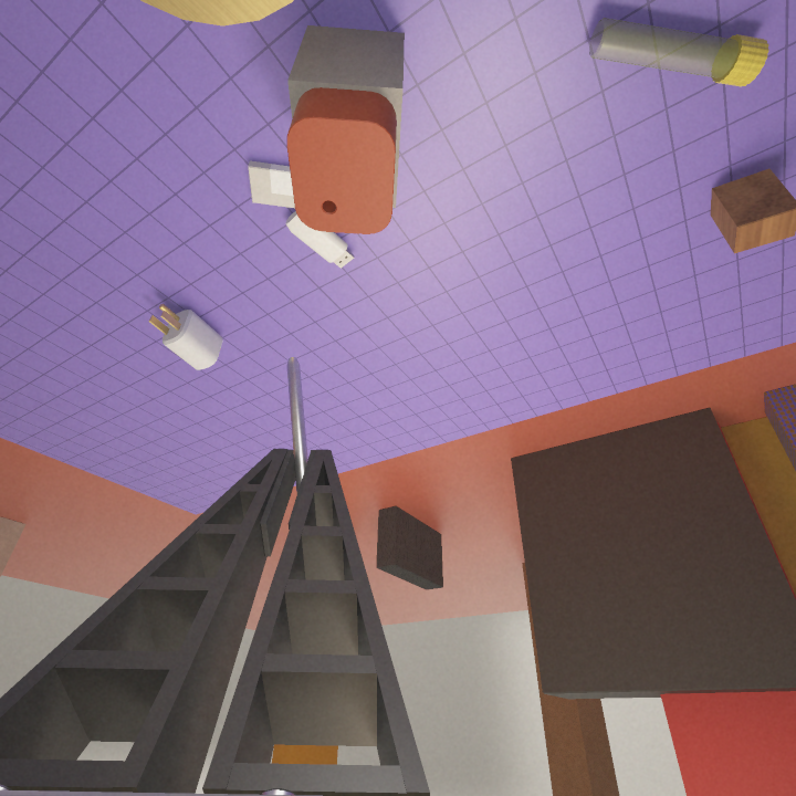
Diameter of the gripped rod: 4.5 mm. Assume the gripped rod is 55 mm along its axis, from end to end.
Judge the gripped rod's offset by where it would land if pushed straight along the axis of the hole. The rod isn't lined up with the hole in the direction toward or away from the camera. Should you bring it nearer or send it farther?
Nearer

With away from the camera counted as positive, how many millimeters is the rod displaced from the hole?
3 mm

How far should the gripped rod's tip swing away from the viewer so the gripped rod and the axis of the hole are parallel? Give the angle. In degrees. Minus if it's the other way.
15

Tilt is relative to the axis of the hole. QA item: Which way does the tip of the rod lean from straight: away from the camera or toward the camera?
The tip leans 15° toward the camera.

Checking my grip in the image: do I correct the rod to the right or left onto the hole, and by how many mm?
Right, 3 mm

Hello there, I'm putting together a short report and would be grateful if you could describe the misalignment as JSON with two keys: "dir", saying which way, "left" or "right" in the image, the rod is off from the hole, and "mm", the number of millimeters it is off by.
{"dir": "left", "mm": 3}

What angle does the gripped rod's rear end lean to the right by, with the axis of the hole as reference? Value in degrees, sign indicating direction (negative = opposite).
14

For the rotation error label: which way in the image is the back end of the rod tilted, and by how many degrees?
Right, 14°

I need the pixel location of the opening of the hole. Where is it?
(329,207)

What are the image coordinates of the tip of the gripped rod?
(292,358)

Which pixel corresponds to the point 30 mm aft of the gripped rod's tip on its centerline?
(299,443)

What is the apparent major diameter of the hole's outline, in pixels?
14 px

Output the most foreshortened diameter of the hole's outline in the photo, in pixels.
12 px

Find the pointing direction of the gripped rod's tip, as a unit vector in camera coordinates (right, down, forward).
[-0.14, -0.94, 0.30]

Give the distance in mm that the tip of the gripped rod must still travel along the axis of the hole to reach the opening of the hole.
86 mm

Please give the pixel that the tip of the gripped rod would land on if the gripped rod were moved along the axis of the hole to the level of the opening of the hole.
(321,211)

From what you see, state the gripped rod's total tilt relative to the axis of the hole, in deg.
21 degrees
